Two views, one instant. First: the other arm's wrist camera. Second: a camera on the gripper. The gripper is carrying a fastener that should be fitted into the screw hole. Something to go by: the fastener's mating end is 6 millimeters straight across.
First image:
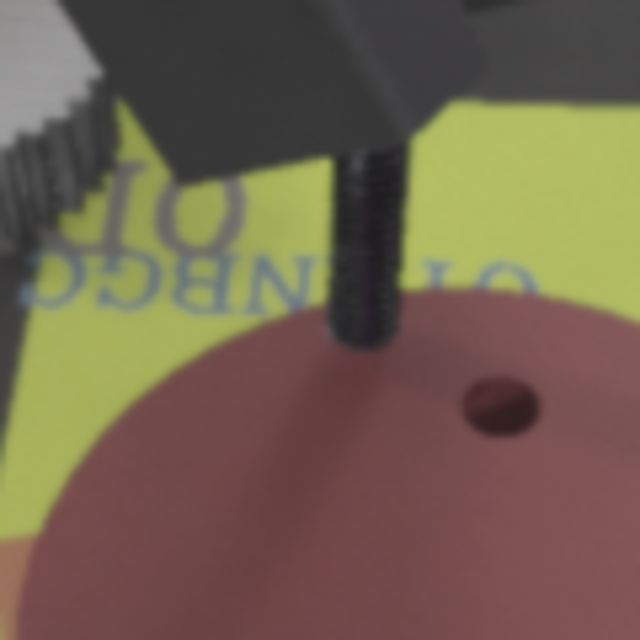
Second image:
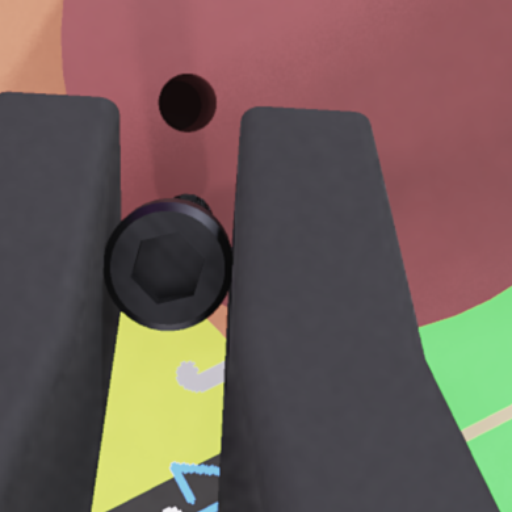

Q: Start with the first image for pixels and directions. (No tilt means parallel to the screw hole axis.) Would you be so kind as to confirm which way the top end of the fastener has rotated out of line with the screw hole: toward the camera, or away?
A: Away

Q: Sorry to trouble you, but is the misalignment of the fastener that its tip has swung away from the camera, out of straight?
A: No

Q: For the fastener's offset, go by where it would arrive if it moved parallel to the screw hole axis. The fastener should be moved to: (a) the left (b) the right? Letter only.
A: b

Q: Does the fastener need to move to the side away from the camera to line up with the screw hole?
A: No

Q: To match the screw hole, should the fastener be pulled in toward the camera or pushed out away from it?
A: Pulled in

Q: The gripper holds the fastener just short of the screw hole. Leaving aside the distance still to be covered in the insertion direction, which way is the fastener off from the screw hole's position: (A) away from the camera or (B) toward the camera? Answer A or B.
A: A

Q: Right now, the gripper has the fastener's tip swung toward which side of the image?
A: Left
